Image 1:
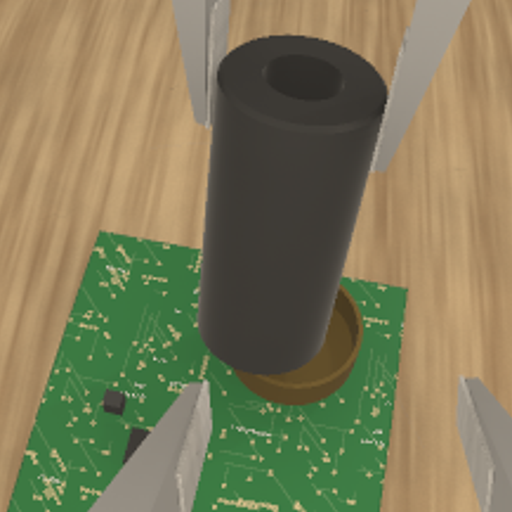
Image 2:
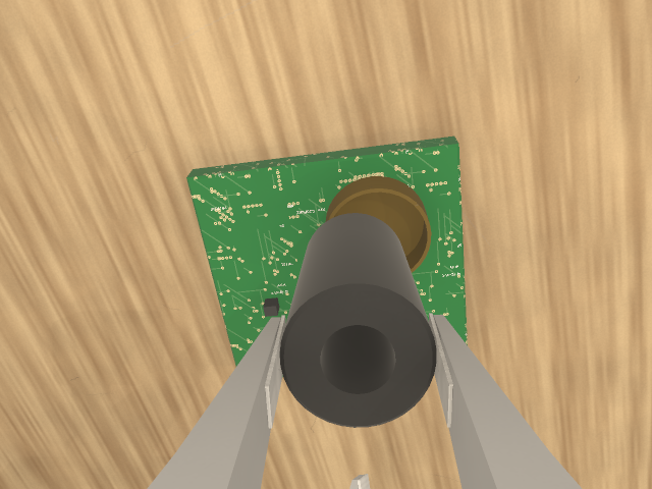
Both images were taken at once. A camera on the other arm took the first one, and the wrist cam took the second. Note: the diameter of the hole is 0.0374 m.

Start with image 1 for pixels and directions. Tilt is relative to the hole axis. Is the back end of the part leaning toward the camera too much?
No
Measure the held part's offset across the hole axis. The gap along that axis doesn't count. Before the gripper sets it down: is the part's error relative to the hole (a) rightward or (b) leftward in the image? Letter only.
b
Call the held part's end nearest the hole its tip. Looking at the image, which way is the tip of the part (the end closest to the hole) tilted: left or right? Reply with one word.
left
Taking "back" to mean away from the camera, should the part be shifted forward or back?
back
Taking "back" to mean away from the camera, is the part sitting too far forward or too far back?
too far forward
